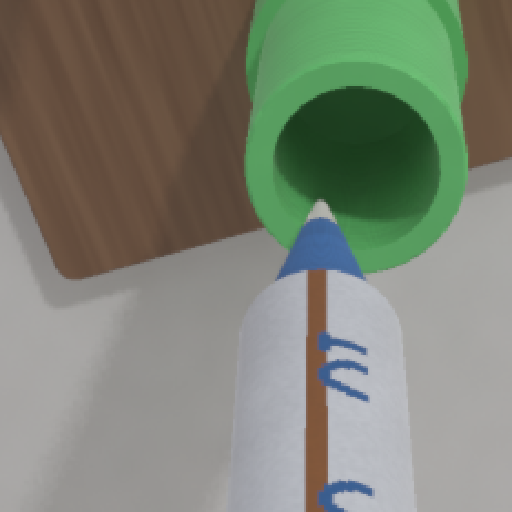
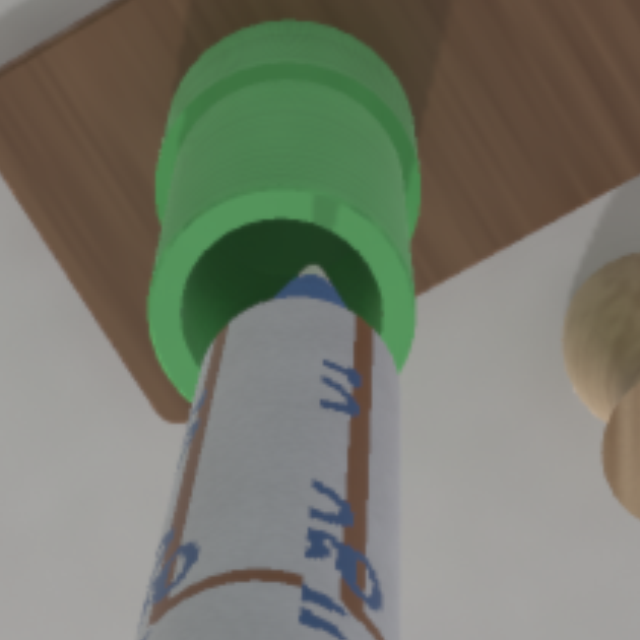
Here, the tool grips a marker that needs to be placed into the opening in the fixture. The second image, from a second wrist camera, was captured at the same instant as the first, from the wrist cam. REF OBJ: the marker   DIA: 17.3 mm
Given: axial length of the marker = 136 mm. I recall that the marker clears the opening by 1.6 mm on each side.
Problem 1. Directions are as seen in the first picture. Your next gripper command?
Swing the marker's tail end 3° closer to the camera, pivoting on its leading end. Move the marker 4 mm right and 4 mm closer to the camera. Then push it straight in.
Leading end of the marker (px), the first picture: (320, 207)
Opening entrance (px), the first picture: (356, 170)
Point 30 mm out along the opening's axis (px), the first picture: (356, 268)
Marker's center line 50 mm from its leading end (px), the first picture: (321, 417)
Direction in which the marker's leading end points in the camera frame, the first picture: [-0.03, -0.60, 0.80]
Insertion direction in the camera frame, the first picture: [-0.01, -0.56, 0.83]
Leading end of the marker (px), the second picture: (313, 273)
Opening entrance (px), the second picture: (281, 314)
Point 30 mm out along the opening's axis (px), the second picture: (275, 434)
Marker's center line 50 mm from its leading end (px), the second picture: (291, 459)
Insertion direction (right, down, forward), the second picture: [0.06, -0.27, 0.96]
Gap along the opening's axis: 2 mm
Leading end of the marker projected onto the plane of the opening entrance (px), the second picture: (313, 267)
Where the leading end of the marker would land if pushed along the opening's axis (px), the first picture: (321, 202)
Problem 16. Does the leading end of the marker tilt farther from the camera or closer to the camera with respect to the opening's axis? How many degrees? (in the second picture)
Farther, 3°
